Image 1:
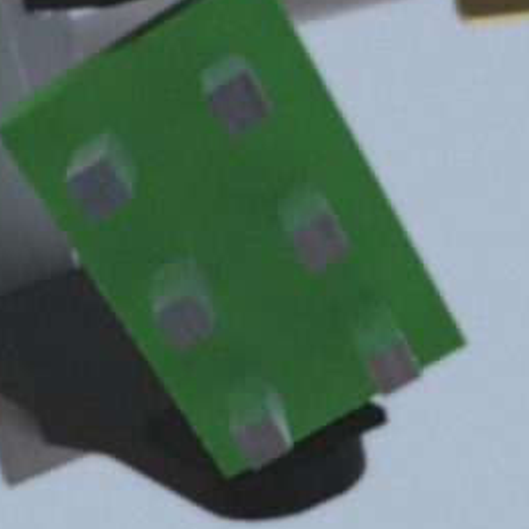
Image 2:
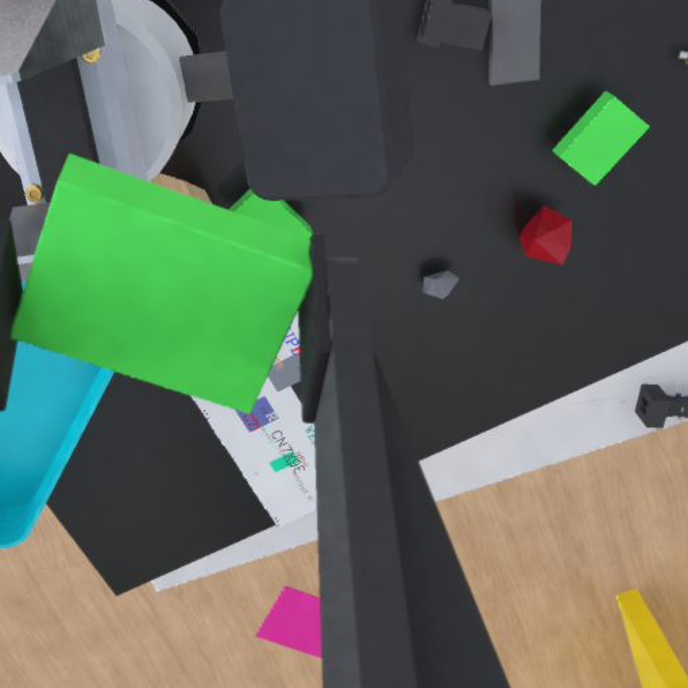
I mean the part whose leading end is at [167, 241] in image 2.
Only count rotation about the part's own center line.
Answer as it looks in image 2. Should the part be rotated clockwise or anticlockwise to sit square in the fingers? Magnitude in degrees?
18° anticlockwise

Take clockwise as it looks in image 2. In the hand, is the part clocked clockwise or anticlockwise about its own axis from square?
clockwise
